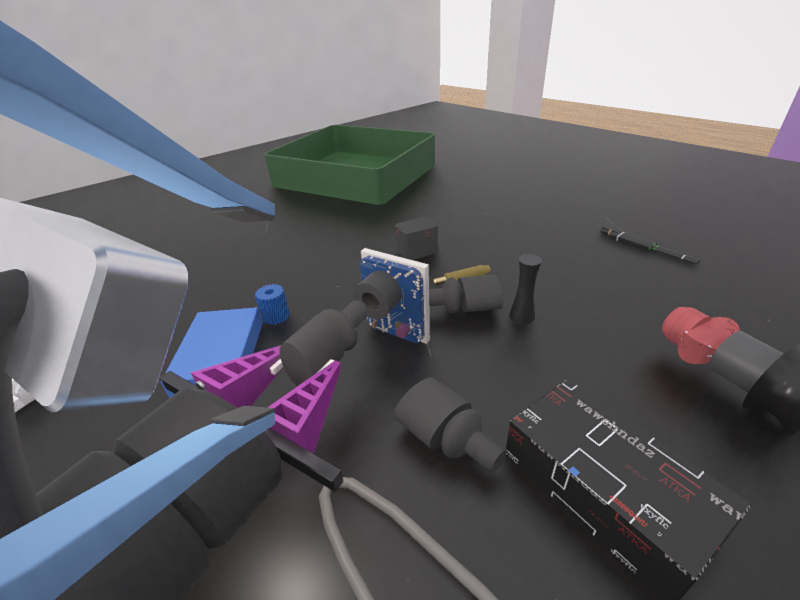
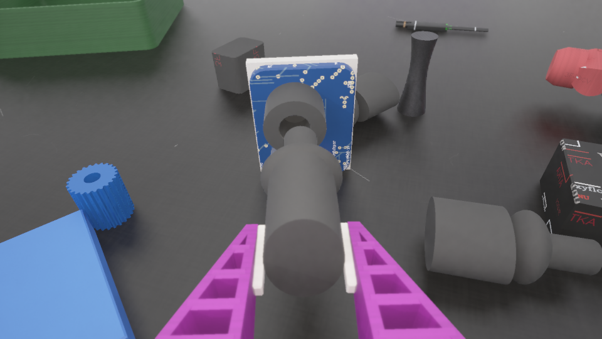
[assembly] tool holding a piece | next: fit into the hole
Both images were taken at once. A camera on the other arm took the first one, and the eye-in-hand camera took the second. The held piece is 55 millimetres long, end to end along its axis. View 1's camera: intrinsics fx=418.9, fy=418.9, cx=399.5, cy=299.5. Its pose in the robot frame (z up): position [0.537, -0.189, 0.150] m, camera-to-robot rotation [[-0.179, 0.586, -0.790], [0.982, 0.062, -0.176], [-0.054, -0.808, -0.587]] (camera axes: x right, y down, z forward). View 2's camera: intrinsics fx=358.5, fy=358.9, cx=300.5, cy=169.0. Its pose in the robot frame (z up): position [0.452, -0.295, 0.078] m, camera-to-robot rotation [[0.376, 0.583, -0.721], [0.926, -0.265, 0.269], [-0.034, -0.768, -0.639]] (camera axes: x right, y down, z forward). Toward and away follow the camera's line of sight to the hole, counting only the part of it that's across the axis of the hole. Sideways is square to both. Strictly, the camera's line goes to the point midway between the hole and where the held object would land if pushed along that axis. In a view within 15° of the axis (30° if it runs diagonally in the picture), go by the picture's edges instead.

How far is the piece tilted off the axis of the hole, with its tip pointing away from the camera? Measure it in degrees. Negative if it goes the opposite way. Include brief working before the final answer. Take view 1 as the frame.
Tip at [360, 308]
50 mm back along its center line: [303, 361]
If it were straight, that would be at [303, 361]
The difference has a component of 0.0 px away from the camera
At about 0.93 px/mm, that's 0.0 / 0.93 = 0.0 mm
Its tail end leans asin(0.0 / 50) = 0° that way
Answer: 0
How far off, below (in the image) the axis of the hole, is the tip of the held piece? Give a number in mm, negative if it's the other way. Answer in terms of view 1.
-1.1
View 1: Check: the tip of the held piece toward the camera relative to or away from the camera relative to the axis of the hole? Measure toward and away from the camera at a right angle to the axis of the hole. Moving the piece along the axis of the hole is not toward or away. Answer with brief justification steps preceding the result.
View 1: tip at [360, 308], hole at [370, 301]
View 2: tip at [300, 139], hole at [294, 129]
Let g be the gap along the axis, d the offset away from view 1's camera, and s the offset downward in view 1
s ≈ -1.1 mm
In view 1 it looks 7.3 mm out along the axis: 0.77 g + 0.63 d = 7.3
In view 2 it looks 2.1 mm across the axis (right is positive): -0.63 d + 0.78 s = 2.1
Solving: g = 13.3 mm, d = -4.7 mm
Answer: toward
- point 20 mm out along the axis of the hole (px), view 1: [351, 319]
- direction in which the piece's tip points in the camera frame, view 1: [0.52, -0.52, 0.67]
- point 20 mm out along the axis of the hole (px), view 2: [295, 159]
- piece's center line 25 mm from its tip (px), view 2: [301, 183]
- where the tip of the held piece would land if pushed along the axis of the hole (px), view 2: [299, 120]
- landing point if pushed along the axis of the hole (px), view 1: [372, 297]
